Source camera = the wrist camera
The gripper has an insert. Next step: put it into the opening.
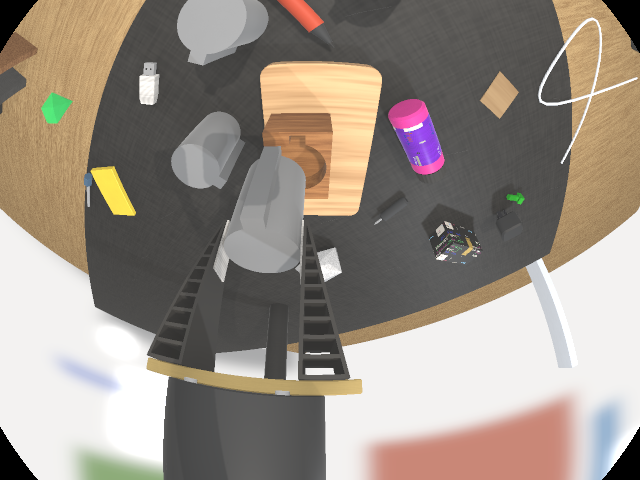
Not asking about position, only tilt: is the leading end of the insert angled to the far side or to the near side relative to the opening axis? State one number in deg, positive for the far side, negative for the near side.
-0.9
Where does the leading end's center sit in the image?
[276, 180]
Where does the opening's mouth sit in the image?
[298, 168]
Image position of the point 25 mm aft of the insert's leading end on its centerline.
[271, 204]
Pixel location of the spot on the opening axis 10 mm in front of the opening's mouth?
[297, 176]
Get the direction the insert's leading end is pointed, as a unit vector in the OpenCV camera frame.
[0.00, -0.79, 0.61]
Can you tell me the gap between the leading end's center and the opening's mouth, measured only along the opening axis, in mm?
15.2
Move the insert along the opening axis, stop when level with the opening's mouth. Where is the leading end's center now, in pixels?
[278, 168]
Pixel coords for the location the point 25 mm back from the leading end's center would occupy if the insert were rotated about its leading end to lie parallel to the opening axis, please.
[271, 203]
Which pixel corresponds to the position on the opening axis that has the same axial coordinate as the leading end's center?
[297, 180]
